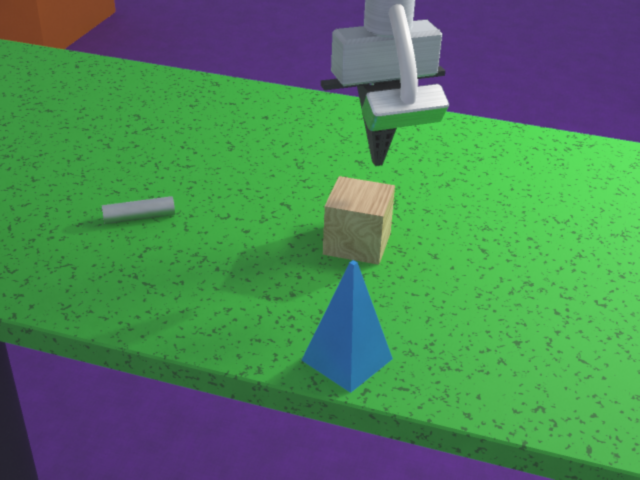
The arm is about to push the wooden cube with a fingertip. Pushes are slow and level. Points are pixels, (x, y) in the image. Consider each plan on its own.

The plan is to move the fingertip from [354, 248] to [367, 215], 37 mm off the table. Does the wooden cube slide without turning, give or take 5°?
No

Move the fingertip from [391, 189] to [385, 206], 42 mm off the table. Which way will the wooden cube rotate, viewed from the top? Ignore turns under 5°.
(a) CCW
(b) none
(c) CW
c

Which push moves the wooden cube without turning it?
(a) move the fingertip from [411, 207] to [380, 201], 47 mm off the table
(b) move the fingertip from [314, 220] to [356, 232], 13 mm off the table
(b)
